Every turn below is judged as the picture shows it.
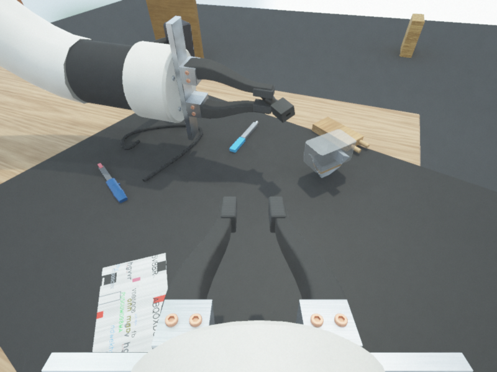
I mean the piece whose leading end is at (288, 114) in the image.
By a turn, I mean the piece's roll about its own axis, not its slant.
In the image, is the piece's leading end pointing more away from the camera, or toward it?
Toward
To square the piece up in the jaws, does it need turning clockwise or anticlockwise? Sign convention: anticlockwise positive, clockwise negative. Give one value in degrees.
-18
